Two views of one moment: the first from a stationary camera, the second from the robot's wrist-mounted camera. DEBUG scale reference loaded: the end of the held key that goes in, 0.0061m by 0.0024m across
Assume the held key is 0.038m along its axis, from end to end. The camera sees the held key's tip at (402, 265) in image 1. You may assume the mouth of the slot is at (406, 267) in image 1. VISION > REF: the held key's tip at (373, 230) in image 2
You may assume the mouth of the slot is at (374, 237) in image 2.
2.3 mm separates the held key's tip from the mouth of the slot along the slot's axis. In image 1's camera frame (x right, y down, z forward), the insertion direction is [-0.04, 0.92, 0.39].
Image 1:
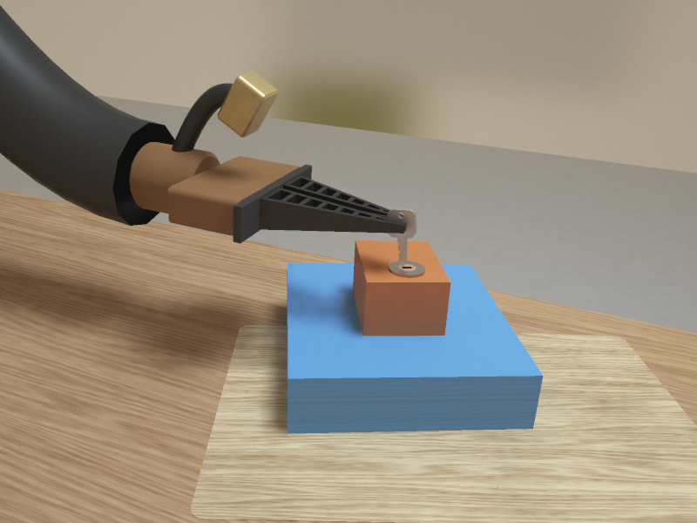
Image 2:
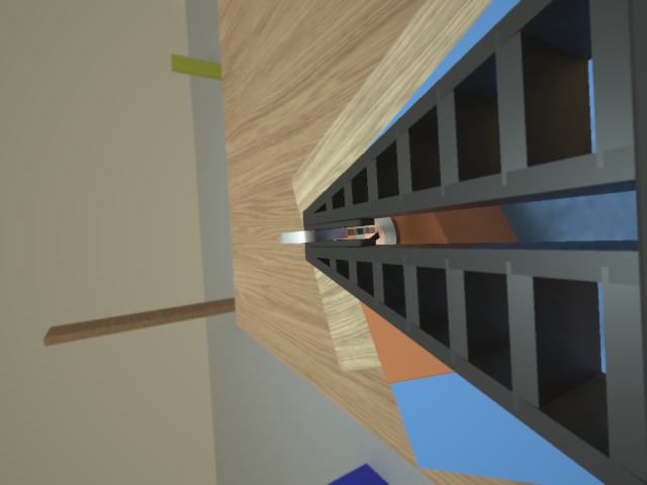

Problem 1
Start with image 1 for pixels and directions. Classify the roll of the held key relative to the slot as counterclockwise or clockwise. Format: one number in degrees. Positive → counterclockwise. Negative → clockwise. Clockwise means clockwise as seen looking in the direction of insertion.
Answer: -25
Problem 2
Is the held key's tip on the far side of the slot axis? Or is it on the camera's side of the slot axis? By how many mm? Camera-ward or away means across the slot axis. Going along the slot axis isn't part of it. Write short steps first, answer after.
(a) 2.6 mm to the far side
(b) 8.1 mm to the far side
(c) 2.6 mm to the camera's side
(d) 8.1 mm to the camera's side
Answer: Image 1: leading end at (402, 265), slot at (406, 267)
Image 2: leading end at (373, 230), slot at (374, 237)
Let g be the gap along the axis, d the offset away from image 1's camera, and s the offset to the right in image 1
s ≈ -2.8 mm
In image 1 it looks 1.1 mm out along the axis: 0.92 g + 0.39 d = 1.1
In image 2 it looks -3.1 mm across the axis (down is positive): 0.98 d + 0.2 s = -3.1
Solving: g = 2.3 mm, d = -2.6 mm
=> c
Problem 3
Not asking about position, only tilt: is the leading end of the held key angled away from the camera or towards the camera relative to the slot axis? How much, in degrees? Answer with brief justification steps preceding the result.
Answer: Leading end at (402, 265)
30 mm back along its center line: (401, 222)
If it were straight, that would be at (406, 222)
The difference has a component of 0.7 px away from the camera
At about 0.51 px/mm, that's 0.7 / 0.51 = 1.4 mm
Its back end leans asin(1.4 / 30) = 3° that way, so its leading end points towards the camera
=> towards, 3°
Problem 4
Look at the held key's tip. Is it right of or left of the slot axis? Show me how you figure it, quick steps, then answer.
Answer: Leading end at (402, 265), slot at (406, 267)
Gap along the axis ≈ 2.3 mm
Pushed straight in, it lands at (402, 268)
Its miss has a component of 4.3 px left
Scale that way ≈ 1.51 px/mm
Offset = 4.3 / 1.51 = 2.8 mm
=> left
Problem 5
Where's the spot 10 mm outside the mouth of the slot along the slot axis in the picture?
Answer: (408, 253)
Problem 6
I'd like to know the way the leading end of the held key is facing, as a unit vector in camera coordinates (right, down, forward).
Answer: [0.05, 0.94, 0.34]
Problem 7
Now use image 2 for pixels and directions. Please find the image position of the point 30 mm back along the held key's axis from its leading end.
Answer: (311, 235)
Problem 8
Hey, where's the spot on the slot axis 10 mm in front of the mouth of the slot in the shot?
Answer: (354, 239)
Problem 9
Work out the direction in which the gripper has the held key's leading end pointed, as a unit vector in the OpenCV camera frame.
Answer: [0.78, -0.09, 0.62]
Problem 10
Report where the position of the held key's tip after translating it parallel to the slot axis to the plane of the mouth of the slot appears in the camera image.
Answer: (377, 229)
